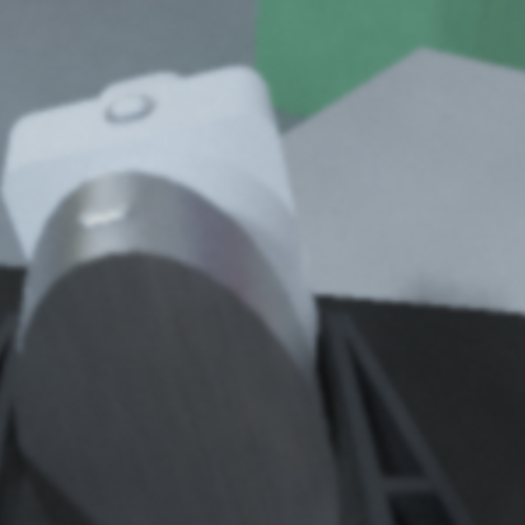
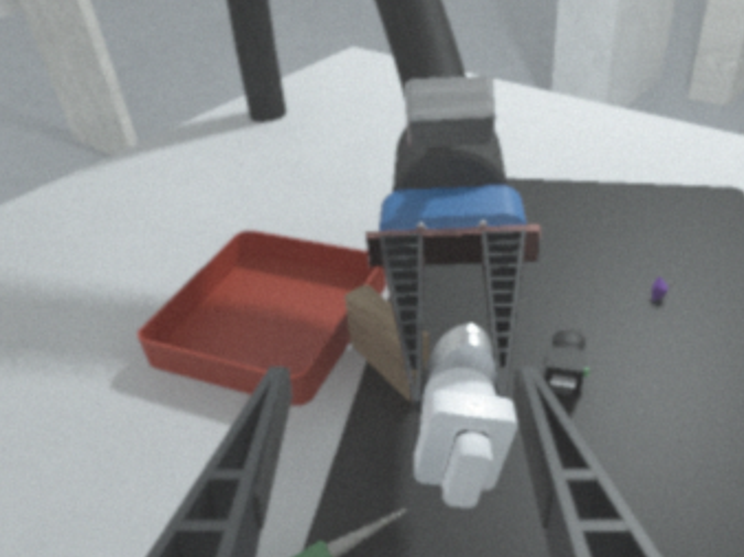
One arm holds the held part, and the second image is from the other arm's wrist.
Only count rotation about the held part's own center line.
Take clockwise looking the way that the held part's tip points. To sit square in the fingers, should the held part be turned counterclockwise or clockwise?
Clockwise
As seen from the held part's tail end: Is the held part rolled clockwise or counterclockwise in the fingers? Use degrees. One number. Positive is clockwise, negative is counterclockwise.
-13.6
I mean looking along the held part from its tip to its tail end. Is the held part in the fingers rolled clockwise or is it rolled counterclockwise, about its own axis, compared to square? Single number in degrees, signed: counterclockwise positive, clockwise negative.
-13.6
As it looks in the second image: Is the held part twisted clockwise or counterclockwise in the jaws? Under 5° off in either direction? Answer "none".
Clockwise
